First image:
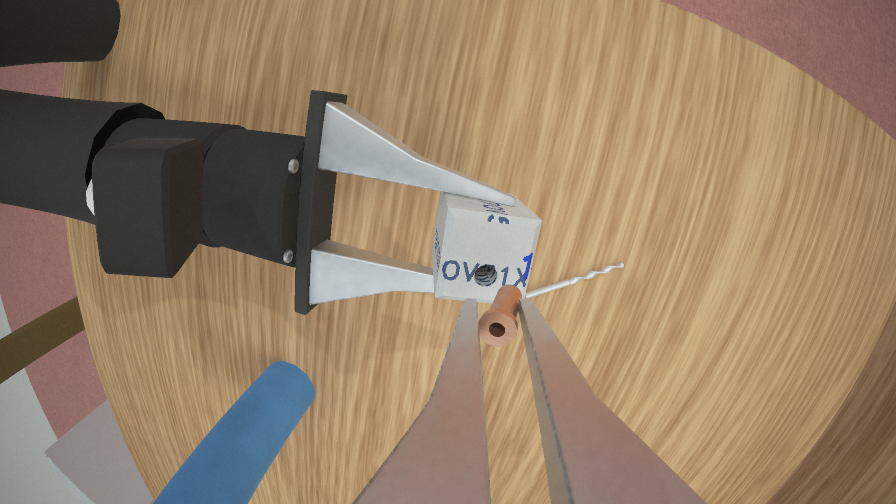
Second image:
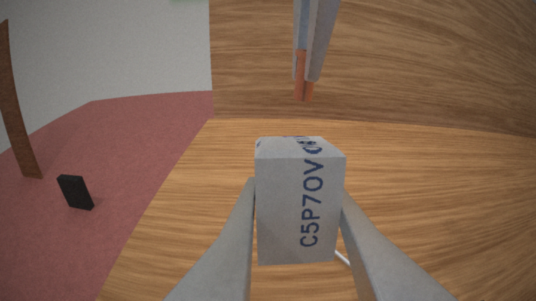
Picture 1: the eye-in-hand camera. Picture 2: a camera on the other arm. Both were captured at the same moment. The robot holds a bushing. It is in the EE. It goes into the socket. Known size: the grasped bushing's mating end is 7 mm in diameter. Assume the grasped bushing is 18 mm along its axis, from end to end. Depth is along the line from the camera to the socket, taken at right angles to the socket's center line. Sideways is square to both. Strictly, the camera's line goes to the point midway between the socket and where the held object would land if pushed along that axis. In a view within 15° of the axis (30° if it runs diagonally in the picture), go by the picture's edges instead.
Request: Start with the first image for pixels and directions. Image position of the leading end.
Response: (509, 296)
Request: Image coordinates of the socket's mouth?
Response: (485, 276)
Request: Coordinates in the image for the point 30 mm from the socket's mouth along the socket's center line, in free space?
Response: (504, 324)
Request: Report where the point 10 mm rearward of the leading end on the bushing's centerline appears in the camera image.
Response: (503, 313)
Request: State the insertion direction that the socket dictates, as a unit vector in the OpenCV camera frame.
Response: [-0.06, -0.35, 0.93]
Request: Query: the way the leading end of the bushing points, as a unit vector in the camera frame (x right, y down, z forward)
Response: [0.30, -0.35, 0.89]
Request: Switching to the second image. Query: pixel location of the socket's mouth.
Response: (307, 141)
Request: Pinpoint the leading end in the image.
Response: (302, 98)
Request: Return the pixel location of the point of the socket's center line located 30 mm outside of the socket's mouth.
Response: (308, 61)
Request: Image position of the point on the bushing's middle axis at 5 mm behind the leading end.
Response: (304, 86)
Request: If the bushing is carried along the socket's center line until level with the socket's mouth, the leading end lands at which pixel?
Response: (301, 139)
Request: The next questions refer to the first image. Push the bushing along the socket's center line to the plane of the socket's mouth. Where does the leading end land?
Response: (498, 273)
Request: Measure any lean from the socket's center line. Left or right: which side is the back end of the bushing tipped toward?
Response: Left
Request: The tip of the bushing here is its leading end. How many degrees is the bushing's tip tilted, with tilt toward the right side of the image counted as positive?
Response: 19°
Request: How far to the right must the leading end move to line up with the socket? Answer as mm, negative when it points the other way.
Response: -4.1
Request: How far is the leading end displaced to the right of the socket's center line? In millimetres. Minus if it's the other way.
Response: 4.1
